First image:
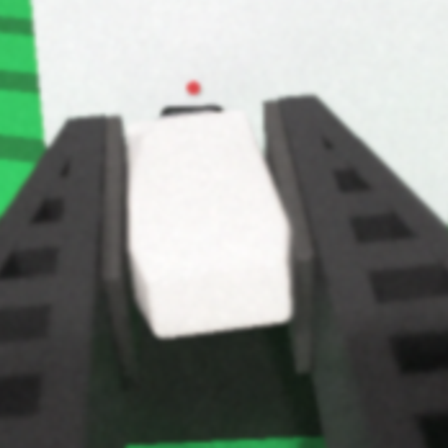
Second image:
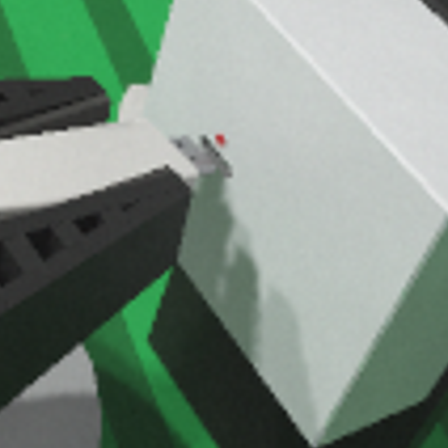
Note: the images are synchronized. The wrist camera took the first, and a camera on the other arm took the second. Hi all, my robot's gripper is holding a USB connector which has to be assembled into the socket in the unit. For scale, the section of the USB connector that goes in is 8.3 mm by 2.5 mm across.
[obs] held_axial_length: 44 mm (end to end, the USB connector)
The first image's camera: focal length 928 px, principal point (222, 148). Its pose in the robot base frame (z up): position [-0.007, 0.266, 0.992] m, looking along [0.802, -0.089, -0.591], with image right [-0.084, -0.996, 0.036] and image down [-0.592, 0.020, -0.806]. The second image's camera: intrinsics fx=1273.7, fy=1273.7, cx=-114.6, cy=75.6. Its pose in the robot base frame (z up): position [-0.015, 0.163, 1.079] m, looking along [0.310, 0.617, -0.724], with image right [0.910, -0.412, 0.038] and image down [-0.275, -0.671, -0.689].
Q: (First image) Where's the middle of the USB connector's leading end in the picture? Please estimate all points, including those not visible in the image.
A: (185, 122)
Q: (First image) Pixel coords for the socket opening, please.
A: (192, 114)
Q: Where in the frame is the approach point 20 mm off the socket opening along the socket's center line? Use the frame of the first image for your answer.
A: (202, 213)
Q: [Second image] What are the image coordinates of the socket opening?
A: (215, 157)
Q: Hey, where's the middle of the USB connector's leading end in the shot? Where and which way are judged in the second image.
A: (199, 154)
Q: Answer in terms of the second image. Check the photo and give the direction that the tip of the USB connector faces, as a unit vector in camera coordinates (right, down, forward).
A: [0.87, -0.10, 0.49]
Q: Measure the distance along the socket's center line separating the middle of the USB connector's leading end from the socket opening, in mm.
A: 3
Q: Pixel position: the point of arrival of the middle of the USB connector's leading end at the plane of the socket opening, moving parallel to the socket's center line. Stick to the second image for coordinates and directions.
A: (212, 149)
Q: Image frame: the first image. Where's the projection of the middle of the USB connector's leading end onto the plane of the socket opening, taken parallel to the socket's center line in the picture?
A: (184, 110)
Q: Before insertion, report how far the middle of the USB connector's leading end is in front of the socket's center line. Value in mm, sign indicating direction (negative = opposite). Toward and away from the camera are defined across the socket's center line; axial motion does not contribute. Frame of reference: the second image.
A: 0
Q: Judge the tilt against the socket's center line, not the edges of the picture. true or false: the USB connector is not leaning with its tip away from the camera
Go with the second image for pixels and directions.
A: false
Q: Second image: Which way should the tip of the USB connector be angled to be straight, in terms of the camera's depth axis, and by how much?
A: Toward the camera, 13°
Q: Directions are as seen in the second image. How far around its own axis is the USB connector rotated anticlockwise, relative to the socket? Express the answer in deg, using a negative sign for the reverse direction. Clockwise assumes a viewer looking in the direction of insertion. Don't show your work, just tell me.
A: +6
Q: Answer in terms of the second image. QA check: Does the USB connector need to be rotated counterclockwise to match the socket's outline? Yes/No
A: No
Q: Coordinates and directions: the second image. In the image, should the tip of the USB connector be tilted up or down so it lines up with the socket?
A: up
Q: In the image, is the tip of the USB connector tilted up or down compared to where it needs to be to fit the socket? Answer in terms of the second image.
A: down
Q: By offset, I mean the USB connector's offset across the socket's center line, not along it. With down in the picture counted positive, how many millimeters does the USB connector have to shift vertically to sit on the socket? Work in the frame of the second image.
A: 1 mm
